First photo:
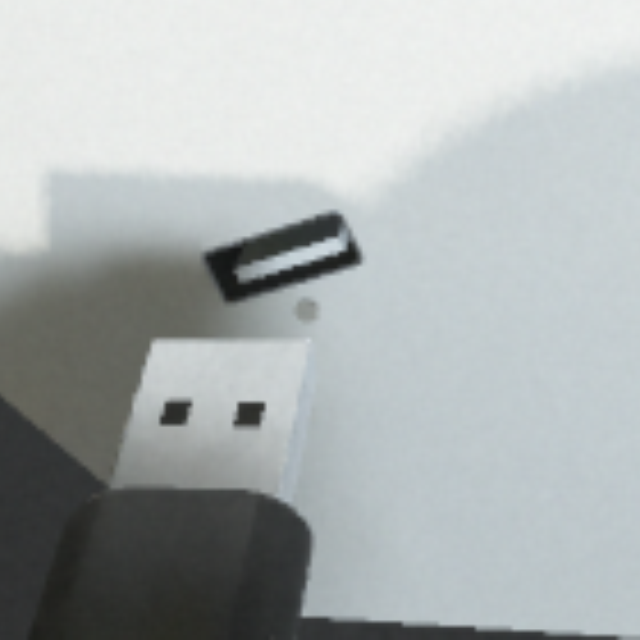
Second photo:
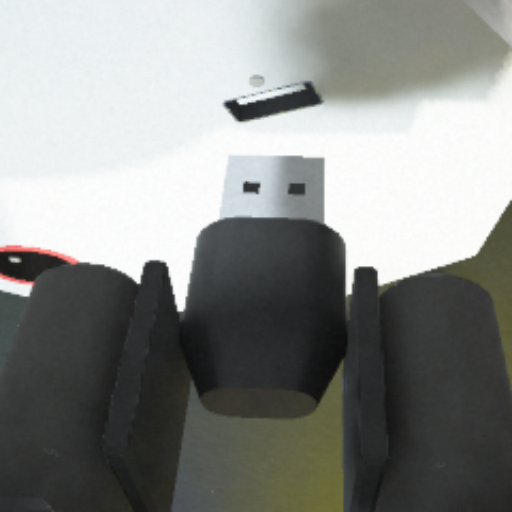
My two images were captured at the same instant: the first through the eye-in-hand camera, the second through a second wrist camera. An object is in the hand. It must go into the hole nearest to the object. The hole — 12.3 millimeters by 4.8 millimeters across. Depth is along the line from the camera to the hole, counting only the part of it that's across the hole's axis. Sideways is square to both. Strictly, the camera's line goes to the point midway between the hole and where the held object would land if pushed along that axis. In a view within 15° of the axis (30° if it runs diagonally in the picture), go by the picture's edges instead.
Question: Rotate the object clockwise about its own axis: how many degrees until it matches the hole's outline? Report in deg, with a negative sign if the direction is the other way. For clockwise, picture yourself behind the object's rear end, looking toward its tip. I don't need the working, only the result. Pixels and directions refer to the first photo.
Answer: -22
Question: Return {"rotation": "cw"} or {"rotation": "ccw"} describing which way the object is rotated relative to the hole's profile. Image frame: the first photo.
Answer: {"rotation": "cw"}
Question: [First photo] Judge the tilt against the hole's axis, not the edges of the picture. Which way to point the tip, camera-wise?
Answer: Away from the camera.
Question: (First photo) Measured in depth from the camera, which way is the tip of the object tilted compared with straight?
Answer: Toward the camera
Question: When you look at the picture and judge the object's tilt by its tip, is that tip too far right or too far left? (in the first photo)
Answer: The tip is too far left.
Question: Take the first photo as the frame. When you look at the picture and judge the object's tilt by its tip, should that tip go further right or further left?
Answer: The tip should go further right.
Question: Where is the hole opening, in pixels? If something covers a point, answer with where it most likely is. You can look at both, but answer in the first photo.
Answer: (282, 258)
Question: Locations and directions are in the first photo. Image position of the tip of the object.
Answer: (236, 356)
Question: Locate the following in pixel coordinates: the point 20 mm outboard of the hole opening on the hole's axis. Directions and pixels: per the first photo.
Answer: (202, 466)
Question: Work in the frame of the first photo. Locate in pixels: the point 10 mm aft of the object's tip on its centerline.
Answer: (200, 495)
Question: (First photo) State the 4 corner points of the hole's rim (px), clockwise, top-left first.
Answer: (203, 255), (338, 212), (361, 260), (227, 302)
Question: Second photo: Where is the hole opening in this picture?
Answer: (273, 102)
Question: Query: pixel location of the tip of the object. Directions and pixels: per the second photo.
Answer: (277, 166)
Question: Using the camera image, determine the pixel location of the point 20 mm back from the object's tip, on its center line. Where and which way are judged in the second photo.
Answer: (266, 304)
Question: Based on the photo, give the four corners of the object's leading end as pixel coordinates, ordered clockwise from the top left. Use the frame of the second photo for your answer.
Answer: (227, 152), (325, 155), (324, 180), (230, 178)
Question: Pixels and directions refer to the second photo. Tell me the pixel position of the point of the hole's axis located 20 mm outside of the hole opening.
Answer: (269, 240)
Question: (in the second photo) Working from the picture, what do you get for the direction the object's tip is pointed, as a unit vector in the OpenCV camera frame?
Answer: [0.03, -0.72, 0.70]
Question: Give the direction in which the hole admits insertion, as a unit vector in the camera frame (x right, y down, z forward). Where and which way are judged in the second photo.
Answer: [0.00, -0.86, 0.50]
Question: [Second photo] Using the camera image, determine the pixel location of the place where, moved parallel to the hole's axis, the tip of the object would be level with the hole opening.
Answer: (278, 101)
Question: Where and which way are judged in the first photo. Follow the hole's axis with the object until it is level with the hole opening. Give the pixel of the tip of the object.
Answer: (273, 260)
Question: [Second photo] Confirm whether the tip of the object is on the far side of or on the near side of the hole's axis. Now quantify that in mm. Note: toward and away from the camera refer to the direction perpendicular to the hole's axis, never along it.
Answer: 0.3 mm to the near side
